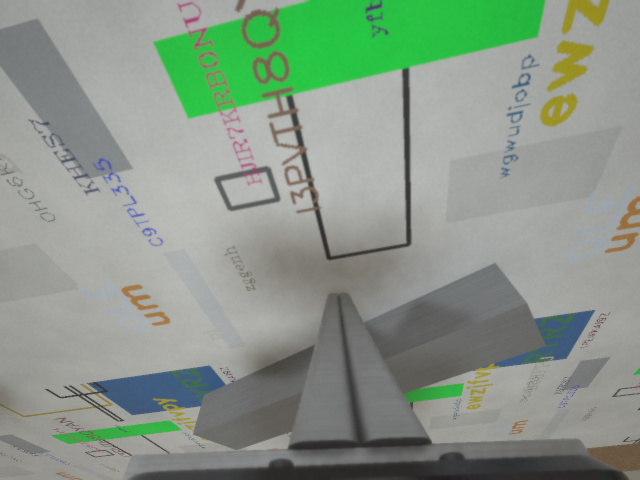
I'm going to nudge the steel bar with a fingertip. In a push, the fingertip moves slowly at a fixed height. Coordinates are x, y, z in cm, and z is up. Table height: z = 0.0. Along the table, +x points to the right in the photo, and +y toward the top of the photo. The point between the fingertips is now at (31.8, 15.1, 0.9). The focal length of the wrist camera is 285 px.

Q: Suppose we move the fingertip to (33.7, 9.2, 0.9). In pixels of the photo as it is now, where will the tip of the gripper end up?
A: (370, 370)

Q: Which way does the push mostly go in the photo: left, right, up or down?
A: down

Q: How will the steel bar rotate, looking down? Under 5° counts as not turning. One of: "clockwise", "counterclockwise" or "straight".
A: clockwise

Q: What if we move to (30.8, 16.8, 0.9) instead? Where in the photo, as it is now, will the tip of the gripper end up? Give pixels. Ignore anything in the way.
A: (312, 266)
